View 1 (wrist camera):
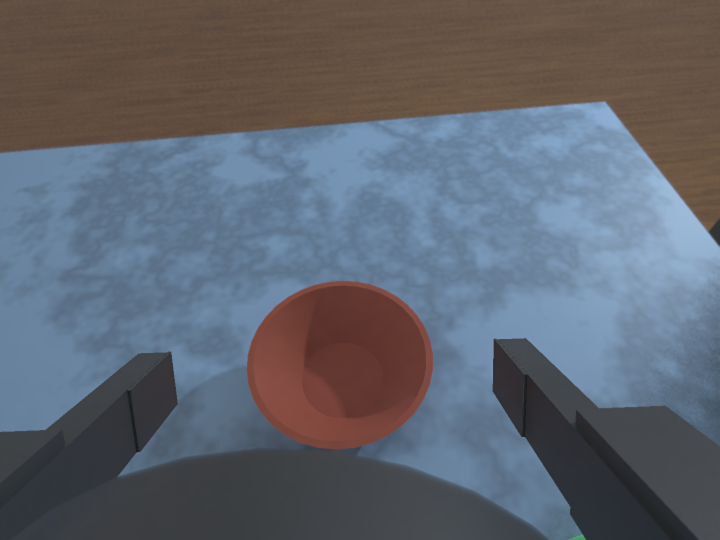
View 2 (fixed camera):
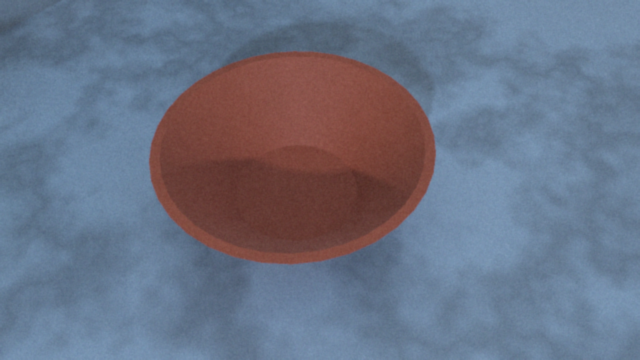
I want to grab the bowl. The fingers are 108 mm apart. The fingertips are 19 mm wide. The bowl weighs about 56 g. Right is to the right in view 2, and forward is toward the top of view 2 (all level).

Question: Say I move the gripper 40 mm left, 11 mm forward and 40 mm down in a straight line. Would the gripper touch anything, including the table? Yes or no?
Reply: No
